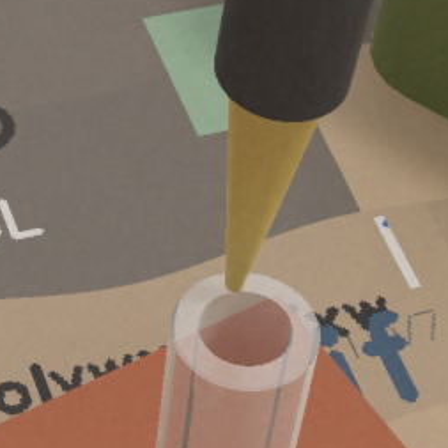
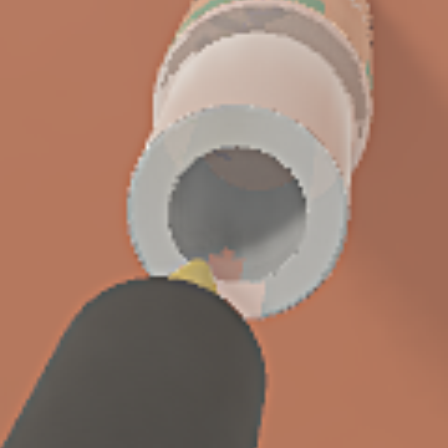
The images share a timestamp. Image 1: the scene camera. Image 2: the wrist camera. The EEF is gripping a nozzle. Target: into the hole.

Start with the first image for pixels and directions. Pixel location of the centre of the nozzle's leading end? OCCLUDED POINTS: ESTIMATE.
[233, 285]
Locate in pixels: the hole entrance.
[245, 328]
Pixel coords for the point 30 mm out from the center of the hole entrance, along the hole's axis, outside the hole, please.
[277, 147]
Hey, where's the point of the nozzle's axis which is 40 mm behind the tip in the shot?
[290, 35]
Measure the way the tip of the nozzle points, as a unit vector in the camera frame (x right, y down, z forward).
[-0.12, 0.50, 0.86]
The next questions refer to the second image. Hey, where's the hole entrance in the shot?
[237, 215]
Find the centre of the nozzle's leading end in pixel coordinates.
[197, 272]
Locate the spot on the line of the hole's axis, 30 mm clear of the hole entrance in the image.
[214, 315]
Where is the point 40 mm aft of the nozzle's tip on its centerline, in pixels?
[153, 399]
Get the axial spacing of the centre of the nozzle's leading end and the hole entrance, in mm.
1.6 mm
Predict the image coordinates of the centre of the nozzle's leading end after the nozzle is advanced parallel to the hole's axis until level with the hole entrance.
[199, 267]
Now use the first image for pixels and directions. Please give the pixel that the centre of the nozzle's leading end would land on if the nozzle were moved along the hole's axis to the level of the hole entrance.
[232, 293]
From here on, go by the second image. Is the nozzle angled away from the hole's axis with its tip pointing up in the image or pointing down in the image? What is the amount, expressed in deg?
down, 3°
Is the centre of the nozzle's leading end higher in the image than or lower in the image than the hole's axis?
lower
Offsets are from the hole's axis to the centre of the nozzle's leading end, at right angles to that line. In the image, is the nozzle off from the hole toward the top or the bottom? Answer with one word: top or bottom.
bottom
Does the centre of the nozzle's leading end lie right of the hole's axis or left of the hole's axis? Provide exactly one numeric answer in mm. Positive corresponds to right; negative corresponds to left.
-3.2
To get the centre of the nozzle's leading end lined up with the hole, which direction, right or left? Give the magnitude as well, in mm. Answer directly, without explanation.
right, 3.2 mm
